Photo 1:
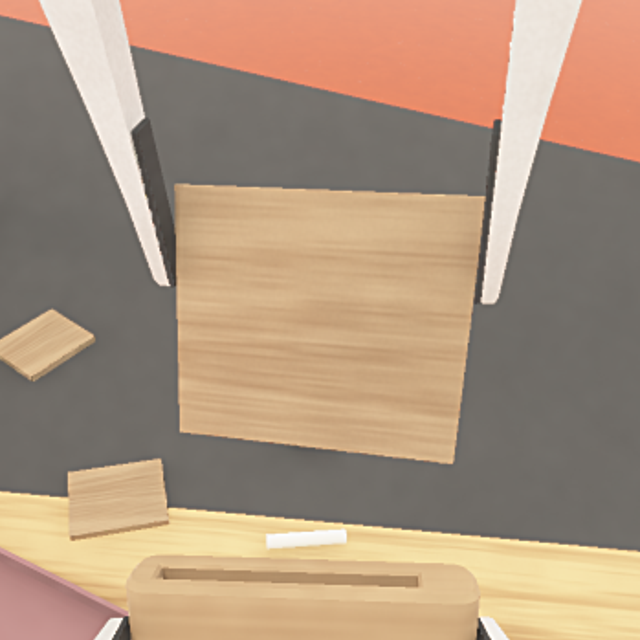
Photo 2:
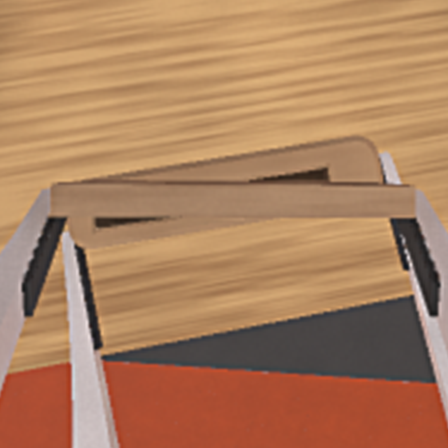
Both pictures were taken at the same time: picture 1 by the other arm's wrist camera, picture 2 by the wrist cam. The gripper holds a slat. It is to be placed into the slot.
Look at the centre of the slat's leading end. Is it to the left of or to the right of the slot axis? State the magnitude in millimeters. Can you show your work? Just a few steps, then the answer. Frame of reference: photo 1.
Leading end at (313, 444), slot at (286, 575)
Gap along the axis ≈ 28.3 mm
Pushed straight in, it lands at (313, 573)
Its miss has a component of 26.6 px right
Scale that way ≈ 4.8 px/mm
Offset = 26.6 / 4.8 = 5.5 mm
Final answer: 5.5 mm right
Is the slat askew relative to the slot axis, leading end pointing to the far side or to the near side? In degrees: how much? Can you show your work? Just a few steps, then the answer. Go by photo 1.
If it were straight, the slat would be seen about 72° from end-on
It's seen about 72° from end-on
Its back end leans 72 - 72 = 0°
Final answer: 0°
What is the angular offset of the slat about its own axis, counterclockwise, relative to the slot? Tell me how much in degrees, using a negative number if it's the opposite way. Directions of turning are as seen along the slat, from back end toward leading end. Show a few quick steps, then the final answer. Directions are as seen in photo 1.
Across its leading end, its midline runs from (184, 429) to (453, 460)
Matched to the slot, that would run from (177, 435) to (452, 453)
So it's rolled about 9° clockwise
Final answer: -9
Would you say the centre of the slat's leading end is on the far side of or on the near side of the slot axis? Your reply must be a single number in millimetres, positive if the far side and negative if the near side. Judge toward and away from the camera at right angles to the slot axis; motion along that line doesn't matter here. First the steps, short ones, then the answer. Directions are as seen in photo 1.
Leading end at (313, 444), slot at (286, 575)
Gap along the axis ≈ 28.3 mm
Pushed straight in, it lands at (313, 573)
Its miss has a component of 1.6 px to the far side
Scale that way ≈ 2.31 px/mm
Offset = 1.6 / 2.31 = 0.7 mm
Final answer: 0.7
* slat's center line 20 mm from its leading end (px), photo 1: (318, 341)
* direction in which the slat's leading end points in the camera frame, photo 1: [-0.05, 0.94, 0.35]
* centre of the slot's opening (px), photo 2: (212, 198)
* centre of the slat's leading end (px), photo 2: (230, 193)
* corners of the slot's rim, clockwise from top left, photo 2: (92, 205), (327, 167), (331, 191), (95, 229)
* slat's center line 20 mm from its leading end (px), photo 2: (232, 196)
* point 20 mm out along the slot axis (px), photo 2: (206, 201)
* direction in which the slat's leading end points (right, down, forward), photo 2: [-0.05, 0.17, 0.98]
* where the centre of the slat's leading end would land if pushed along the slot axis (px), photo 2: (235, 189)
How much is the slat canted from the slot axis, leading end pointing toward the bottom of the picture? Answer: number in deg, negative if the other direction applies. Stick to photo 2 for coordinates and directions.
0
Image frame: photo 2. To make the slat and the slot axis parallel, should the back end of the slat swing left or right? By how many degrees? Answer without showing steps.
3° left
